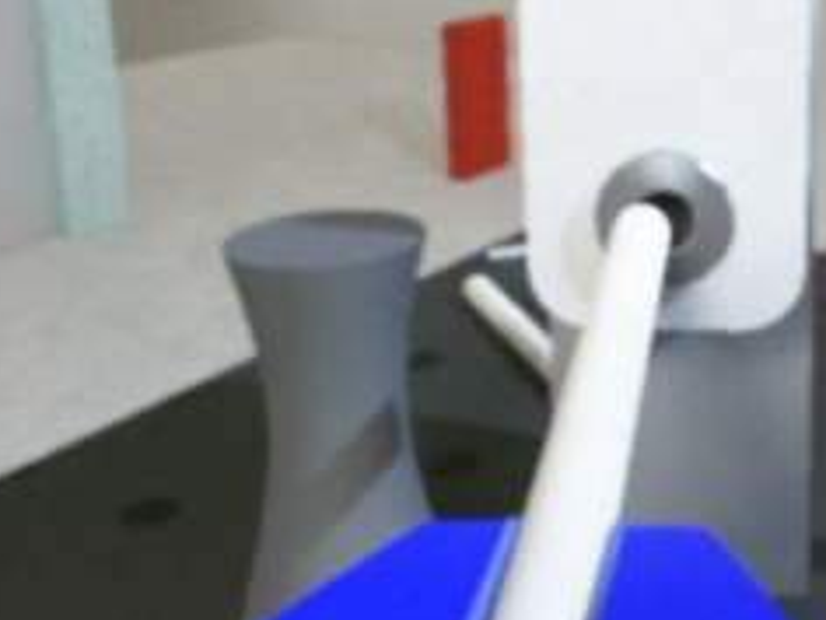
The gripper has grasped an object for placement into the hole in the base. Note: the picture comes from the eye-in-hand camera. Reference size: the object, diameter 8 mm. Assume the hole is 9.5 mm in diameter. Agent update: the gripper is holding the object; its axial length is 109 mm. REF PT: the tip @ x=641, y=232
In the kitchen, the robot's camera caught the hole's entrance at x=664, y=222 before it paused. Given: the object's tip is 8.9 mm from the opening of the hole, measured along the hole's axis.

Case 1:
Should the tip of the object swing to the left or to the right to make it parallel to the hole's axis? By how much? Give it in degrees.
1° right
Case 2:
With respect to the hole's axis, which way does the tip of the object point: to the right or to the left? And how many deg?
1° left
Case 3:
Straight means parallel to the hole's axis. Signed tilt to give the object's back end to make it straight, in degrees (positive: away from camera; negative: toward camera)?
-2°
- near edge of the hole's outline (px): x=672, y=193
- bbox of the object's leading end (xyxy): [614, 206, 668, 257]
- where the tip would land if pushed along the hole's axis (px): x=646, y=215
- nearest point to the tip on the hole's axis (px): x=660, y=239
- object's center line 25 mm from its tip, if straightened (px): x=622, y=290
